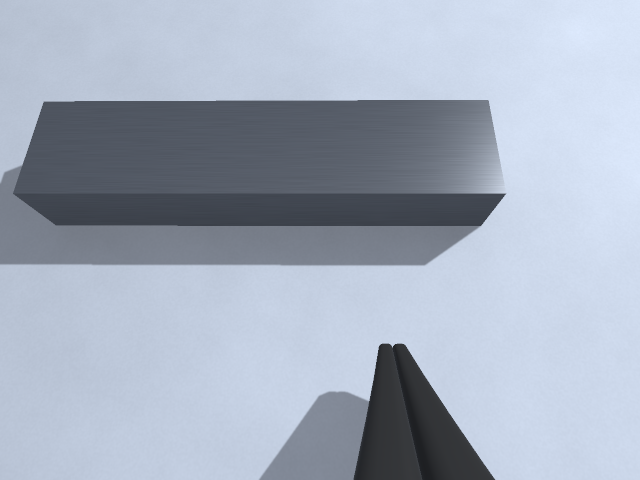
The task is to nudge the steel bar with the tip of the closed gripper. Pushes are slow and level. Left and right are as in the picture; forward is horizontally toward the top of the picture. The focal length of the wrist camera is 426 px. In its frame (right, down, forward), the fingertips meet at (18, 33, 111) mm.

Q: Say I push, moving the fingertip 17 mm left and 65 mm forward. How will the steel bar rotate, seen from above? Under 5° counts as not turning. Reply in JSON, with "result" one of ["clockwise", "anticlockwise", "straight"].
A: {"result": "anticlockwise"}

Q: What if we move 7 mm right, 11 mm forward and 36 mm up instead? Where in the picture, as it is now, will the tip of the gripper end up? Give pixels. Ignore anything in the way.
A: (450, 286)

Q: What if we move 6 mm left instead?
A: (366, 367)

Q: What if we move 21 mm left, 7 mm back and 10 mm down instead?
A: (309, 396)

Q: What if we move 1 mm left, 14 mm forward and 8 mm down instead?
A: (380, 319)

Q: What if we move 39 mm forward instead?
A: (383, 232)
